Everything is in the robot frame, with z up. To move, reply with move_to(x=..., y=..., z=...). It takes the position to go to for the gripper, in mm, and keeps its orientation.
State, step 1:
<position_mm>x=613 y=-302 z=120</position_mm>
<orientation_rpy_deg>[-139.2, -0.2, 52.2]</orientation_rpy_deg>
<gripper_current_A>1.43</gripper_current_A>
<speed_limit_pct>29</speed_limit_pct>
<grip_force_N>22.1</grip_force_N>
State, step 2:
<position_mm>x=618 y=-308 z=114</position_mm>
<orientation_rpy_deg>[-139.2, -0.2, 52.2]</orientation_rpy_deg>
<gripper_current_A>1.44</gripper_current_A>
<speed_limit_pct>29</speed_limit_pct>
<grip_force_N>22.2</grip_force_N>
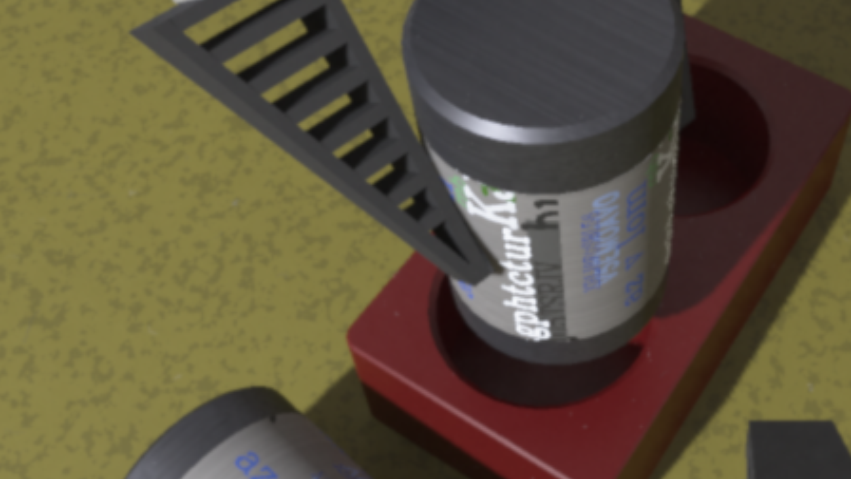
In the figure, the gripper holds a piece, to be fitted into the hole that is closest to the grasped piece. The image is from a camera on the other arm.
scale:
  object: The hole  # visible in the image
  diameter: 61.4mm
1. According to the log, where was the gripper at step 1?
x=613 y=-302 z=120
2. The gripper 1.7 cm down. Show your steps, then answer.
Now at x=618 y=-308 z=114
Move by x=0 y=0 z=-17
x: 618 + 0 = 618
y: -308 + 0 = -308
z: 114 - 17 = 97
So: move_to(x=618, y=-308, z=97)
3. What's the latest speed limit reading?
29%
